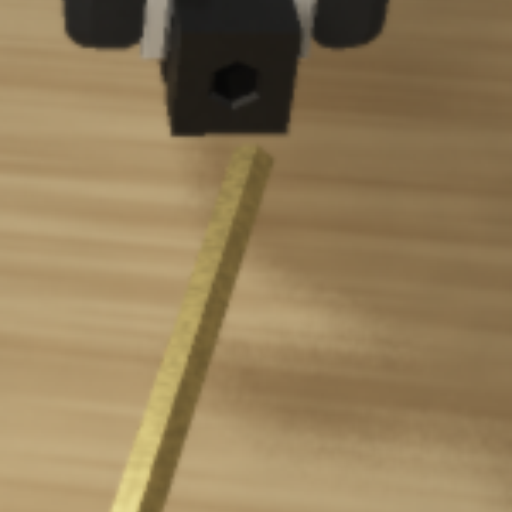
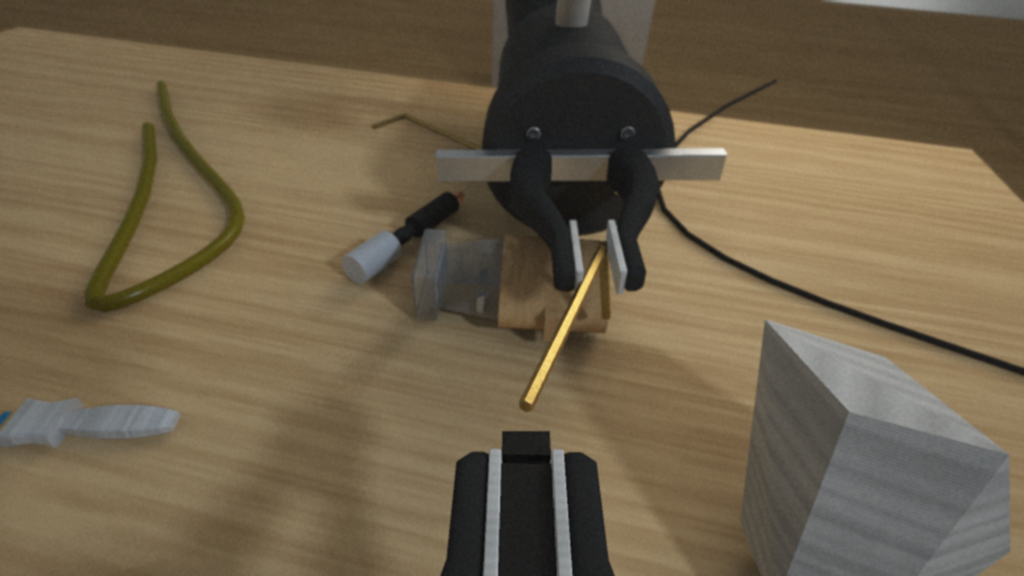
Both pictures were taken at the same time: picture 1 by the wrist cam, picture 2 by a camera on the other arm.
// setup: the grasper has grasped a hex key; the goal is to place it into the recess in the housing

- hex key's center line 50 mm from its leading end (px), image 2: (585, 284)
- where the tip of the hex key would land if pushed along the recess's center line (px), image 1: (236, 84)

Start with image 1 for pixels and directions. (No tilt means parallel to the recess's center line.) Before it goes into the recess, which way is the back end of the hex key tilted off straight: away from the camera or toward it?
The back end is tilted 2.4° away from the camera.

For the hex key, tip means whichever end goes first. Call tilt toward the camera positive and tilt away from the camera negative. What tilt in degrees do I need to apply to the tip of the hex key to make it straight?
-2.4°
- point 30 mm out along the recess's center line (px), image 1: (299, 375)
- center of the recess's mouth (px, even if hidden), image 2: (525, 445)
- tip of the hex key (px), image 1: (252, 158)
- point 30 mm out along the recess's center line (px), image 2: (524, 332)
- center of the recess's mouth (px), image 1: (235, 85)

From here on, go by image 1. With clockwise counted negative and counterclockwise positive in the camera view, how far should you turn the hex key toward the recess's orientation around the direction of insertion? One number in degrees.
+8.3°

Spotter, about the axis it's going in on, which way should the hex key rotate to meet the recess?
Counterclockwise
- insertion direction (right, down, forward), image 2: [-0.01, 0.64, -0.77]
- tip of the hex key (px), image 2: (525, 407)
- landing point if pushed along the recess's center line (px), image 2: (525, 445)
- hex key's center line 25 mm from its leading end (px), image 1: (160, 440)
